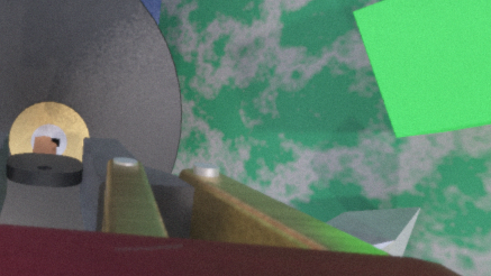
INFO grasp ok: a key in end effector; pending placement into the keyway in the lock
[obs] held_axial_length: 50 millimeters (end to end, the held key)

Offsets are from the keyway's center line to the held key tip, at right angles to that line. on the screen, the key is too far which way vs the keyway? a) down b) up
b
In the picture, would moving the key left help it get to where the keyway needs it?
No
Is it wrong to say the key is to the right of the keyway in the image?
Yes
